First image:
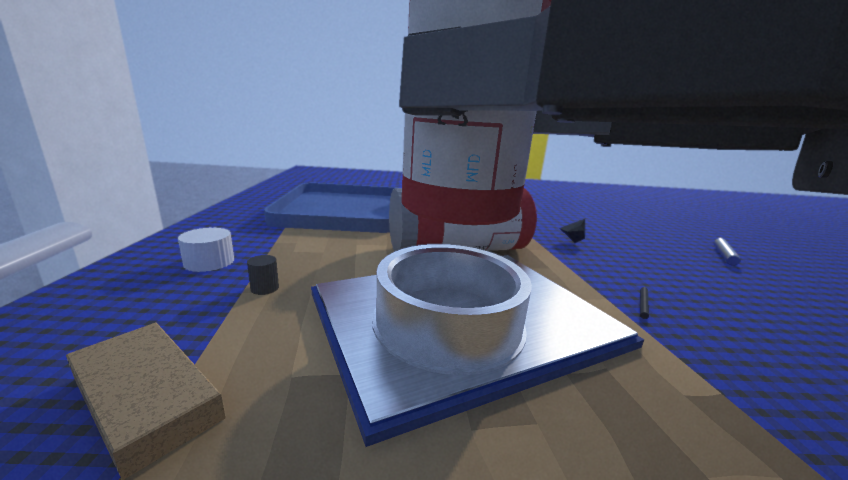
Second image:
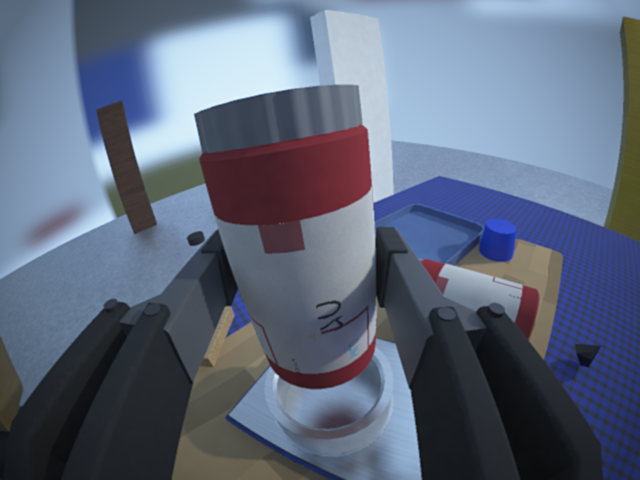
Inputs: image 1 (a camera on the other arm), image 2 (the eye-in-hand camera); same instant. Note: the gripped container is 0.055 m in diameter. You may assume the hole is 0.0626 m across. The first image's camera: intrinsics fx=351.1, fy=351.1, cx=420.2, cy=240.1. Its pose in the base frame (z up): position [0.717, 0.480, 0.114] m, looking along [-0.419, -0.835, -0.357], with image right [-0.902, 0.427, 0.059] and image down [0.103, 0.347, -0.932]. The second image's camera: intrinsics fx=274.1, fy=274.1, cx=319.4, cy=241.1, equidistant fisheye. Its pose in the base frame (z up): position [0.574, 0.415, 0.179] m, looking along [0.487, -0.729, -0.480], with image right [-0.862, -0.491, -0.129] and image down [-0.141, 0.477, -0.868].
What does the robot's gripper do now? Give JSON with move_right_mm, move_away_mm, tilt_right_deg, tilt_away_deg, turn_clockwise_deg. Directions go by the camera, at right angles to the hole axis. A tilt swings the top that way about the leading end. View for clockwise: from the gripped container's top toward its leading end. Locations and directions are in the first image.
{"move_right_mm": 0.2, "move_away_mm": -0.2, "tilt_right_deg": 0, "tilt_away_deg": 0, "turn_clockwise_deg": 0}
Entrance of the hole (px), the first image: (453, 272)
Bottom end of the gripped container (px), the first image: (459, 208)
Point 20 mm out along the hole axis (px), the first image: (457, 235)
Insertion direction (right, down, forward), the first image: [-0.06, 0.93, 0.36]
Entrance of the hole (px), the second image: (327, 379)
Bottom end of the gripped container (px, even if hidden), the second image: (320, 345)
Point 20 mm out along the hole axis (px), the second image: (323, 360)
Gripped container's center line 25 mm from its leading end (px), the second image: (313, 309)
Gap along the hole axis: 33.6 mm
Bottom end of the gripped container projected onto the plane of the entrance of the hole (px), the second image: (328, 379)
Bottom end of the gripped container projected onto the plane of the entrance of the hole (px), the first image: (452, 272)
